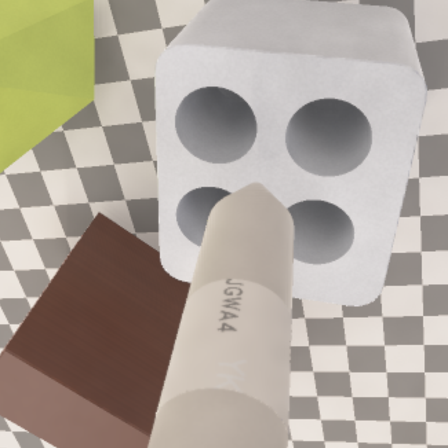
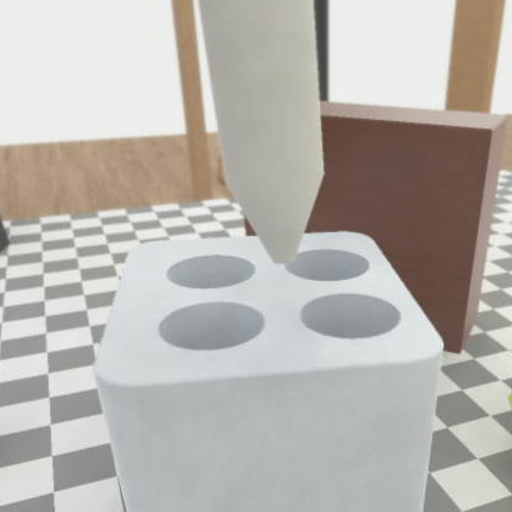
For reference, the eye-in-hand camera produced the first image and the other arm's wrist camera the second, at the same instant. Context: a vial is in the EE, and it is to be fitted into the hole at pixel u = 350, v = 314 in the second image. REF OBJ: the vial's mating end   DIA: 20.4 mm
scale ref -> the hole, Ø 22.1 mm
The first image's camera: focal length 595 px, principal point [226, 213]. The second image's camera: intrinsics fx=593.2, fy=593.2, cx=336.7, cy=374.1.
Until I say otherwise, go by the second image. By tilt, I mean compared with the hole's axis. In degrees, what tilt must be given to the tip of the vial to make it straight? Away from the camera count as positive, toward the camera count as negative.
-1.5°

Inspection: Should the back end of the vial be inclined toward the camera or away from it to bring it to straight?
The back end should be inclined 1.5° away from the camera.

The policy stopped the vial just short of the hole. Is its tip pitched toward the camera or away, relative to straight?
Its tip is pitched away from the camera.

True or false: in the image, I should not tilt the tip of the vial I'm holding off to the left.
False

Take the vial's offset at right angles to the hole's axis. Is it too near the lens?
No

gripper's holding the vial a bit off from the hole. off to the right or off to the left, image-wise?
to the left

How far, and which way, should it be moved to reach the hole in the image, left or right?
14.6 mm right
